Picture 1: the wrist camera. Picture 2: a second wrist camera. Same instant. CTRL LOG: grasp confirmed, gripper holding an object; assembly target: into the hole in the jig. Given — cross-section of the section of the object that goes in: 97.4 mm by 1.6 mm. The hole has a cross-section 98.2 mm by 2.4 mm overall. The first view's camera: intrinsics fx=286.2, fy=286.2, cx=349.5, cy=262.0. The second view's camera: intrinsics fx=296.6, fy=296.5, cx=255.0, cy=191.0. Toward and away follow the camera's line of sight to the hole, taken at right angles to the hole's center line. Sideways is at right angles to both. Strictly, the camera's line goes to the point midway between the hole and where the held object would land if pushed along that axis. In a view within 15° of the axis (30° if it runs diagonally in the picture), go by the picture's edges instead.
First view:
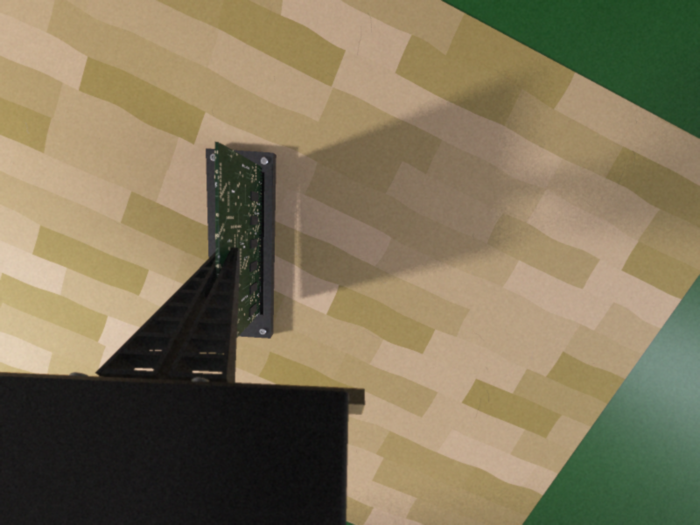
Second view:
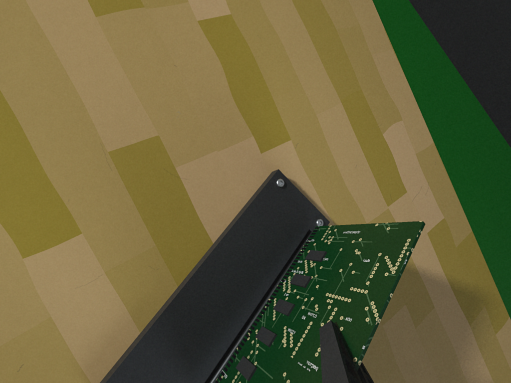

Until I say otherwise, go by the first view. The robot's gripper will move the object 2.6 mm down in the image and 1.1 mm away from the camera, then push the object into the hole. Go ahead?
Yes. It's already straight, so go ahead.
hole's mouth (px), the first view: (261, 246)
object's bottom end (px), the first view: (259, 243)
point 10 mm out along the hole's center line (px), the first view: (257, 248)
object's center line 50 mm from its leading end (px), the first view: (228, 252)
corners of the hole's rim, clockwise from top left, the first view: (260, 174), (264, 174), (263, 312), (259, 312)
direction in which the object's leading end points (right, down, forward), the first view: [-0.01, -0.16, 0.99]
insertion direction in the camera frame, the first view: [0.01, -0.19, 0.98]
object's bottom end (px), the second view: (267, 304)
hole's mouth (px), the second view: (259, 307)
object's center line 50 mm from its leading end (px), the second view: (337, 334)
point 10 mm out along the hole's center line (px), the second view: (268, 312)
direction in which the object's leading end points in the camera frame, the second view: [-0.44, 0.13, 0.89]
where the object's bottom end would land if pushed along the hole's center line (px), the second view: (262, 302)
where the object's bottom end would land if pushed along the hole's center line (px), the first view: (261, 242)
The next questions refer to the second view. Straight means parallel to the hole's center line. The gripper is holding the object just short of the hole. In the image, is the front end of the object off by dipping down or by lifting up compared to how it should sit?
down
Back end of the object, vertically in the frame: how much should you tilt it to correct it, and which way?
2°, down
